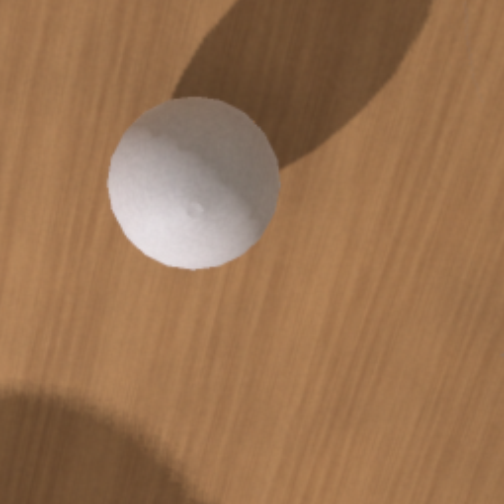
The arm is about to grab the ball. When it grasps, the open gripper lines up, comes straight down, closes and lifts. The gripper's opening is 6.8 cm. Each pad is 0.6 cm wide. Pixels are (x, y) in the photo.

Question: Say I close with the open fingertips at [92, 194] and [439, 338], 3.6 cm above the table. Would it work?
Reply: No.
